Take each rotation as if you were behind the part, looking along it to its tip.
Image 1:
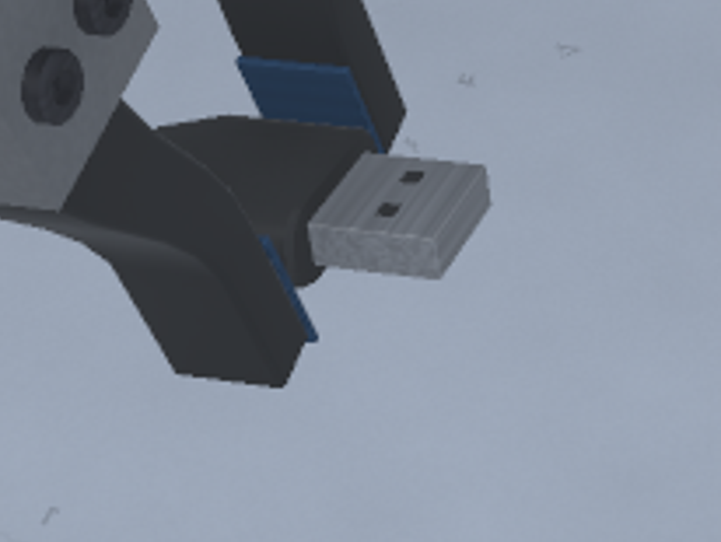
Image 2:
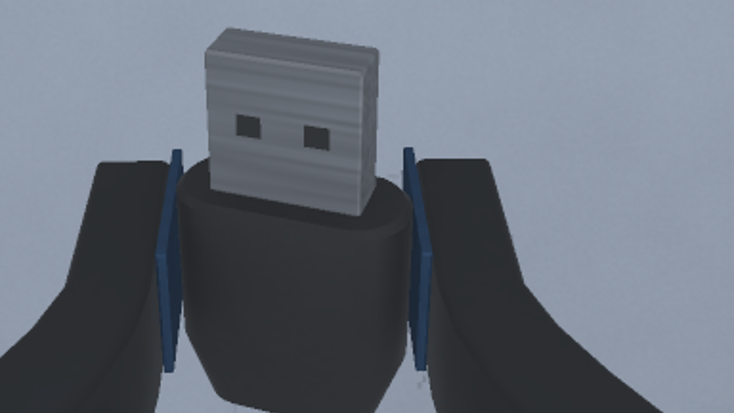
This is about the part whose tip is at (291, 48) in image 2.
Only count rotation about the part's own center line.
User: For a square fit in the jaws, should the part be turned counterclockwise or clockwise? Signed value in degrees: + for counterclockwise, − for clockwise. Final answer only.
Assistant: -19
